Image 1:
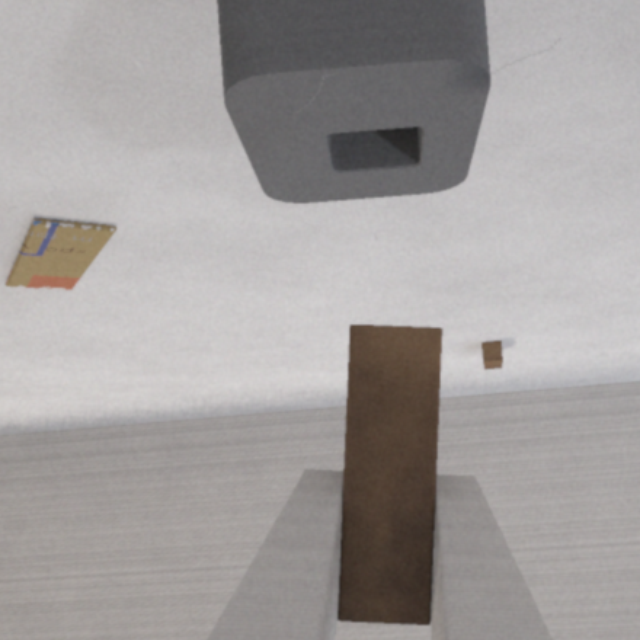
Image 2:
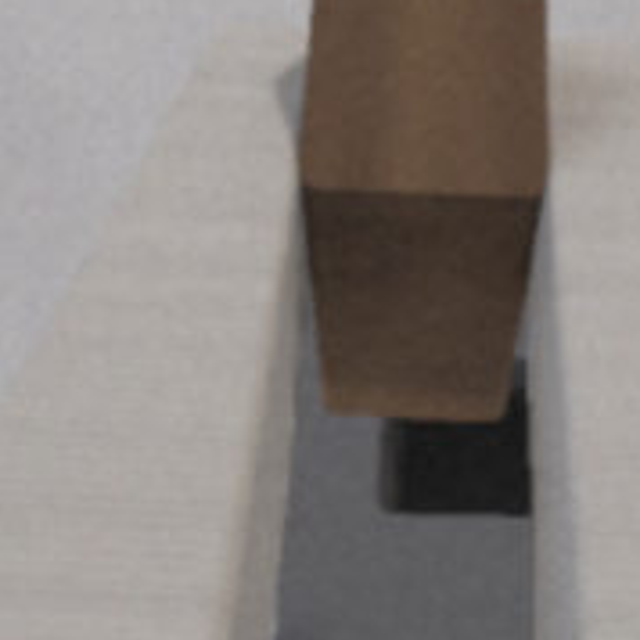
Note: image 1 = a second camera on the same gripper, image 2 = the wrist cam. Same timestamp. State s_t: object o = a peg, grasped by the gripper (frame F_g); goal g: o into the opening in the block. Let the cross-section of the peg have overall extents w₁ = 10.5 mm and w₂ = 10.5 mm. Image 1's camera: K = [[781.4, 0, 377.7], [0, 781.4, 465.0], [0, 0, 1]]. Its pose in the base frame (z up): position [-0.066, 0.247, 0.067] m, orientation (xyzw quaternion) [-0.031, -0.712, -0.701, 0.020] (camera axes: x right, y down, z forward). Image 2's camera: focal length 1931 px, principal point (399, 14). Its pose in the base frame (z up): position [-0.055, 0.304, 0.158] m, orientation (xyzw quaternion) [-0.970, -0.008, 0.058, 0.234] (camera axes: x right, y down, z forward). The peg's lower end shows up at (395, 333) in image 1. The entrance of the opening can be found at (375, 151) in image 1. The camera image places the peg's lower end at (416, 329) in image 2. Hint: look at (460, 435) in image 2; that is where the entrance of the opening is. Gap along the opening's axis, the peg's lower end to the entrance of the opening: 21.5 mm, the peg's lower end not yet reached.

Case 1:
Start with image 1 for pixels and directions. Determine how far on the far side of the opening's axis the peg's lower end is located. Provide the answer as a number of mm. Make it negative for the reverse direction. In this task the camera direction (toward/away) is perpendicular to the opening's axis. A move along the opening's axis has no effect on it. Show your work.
Image 1: tip at (395, 333), opening at (375, 151)
Image 2: tip at (416, 329), opening at (460, 435)
Let g be the gap along the axis, d the offset away from image 1's camera, and s the offset to the right in image 1
s ≈ 0.8 mm
In image 1 it looks 20.0 mm out along the axis: 0.92 g + 0.39 d = 20.0
In image 2 it looks 6.4 mm out along the axis: 0.27 g + 0.92 d + 0.29 s = 6.4
Solving: g = 21.6 mm, d = 0.4 mm
So: 0.4

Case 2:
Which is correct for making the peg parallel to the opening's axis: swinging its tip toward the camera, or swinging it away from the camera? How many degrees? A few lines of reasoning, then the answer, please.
If it were straight, the peg would be seen about 80° from end-on
It's seen about 80° from end-on
Its rear end leans 80 - 80 = 0°
So: 0°

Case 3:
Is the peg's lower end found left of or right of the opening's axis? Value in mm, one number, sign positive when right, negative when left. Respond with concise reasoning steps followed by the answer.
Tip at (395, 333), opening at (375, 151)
Gap along the axis ≈ 21.5 mm
Pushed straight in, it lands at (382, 152)
Its miss has a component of 6.8 px right
Scale that way ≈ 8.49 px/mm
Offset = 6.8 / 8.49 = 0.8 mm
So: 0.8

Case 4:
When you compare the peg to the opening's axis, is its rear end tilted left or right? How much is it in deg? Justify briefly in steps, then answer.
Tip at (395, 333)
30 mm back along its center line: (385, 588)
If it were straight, that would be at (414, 588)
The difference has a component of 29.1 px left
At about 8.52 px/mm, that's 29.1 / 8.52 = 3.4 mm
Its rear end leans asin(3.4 / 30) = 7° that way, so its tip points right
So: Left, 7°
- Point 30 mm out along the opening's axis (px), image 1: (394, 405)
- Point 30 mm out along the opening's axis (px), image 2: (415, 289)
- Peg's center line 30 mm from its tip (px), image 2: (425, 110)
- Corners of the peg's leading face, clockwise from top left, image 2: (332, 241), (507, 249), (504, 422), (321, 414)
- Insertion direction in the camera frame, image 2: [0.11, 0.46, 0.88]
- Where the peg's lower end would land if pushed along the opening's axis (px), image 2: (448, 428)

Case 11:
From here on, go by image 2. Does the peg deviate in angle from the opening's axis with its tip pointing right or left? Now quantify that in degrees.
Left, 6°

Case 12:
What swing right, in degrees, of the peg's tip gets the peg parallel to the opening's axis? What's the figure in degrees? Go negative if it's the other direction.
6

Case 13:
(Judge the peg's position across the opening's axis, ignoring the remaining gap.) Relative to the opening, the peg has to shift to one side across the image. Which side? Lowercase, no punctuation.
right

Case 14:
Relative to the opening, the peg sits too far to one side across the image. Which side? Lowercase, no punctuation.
left
